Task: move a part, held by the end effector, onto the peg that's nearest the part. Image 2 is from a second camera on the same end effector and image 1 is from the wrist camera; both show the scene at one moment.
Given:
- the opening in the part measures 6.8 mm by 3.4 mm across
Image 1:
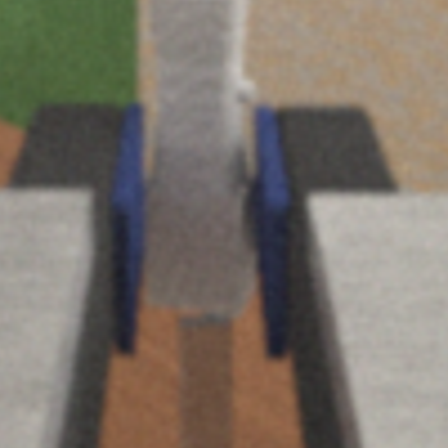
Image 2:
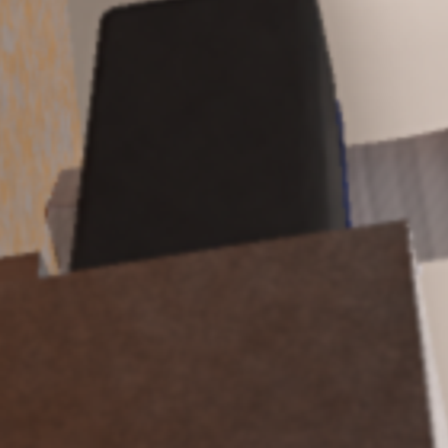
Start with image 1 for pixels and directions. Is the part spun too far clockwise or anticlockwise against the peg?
clockwise
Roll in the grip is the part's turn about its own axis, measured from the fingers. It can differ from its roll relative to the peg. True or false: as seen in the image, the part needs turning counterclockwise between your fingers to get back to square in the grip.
True
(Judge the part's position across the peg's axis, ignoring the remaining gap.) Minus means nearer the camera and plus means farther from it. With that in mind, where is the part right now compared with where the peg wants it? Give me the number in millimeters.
+3.3 mm
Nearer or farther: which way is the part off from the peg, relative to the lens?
Farther
